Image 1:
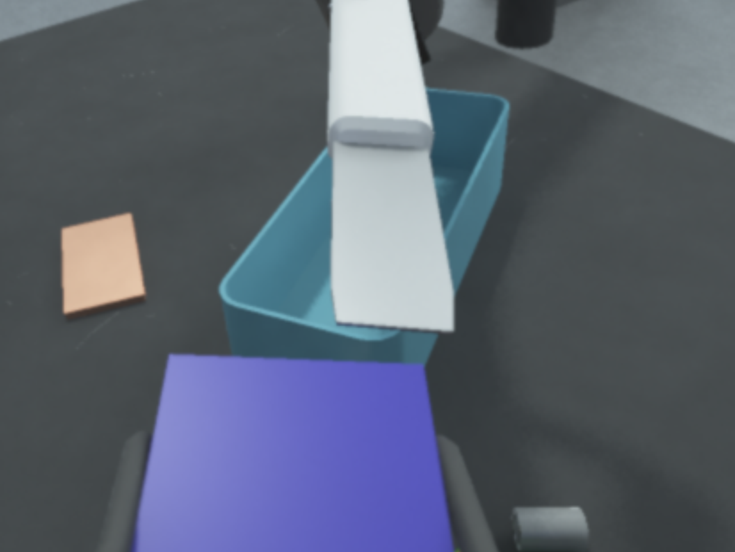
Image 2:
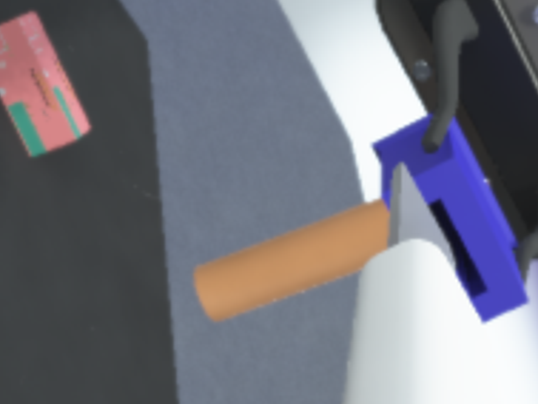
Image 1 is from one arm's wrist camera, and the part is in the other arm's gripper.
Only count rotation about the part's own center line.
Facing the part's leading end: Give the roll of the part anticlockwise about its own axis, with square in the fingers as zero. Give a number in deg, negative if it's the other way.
-29
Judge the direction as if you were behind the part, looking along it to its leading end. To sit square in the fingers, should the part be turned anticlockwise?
No
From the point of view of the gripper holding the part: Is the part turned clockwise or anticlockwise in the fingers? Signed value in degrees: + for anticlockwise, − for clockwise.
29
